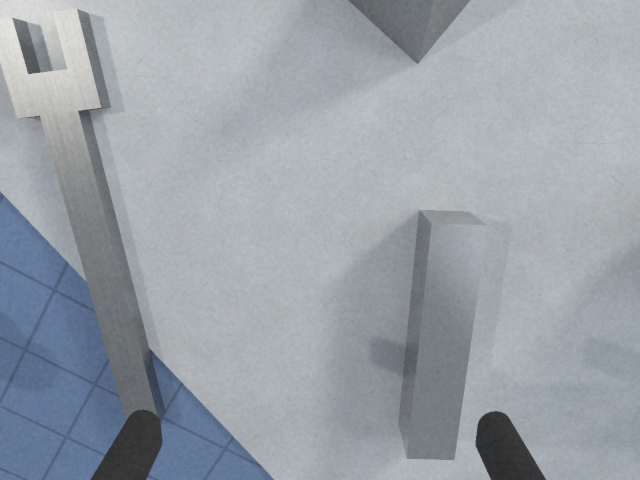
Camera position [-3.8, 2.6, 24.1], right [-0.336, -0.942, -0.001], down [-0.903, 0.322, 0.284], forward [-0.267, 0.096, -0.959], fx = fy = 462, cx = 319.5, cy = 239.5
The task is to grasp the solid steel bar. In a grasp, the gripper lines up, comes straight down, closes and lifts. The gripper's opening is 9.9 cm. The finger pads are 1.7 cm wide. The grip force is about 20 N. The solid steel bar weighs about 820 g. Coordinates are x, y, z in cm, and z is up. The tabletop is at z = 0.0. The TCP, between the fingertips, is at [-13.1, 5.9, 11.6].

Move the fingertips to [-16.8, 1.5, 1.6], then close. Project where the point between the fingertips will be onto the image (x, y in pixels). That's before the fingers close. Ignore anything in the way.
[420, 334]

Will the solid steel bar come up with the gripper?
Yes

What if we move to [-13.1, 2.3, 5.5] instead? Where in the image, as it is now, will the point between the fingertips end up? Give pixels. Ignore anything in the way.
[397, 311]

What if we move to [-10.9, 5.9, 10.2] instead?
[299, 345]

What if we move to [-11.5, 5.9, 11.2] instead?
[302, 379]
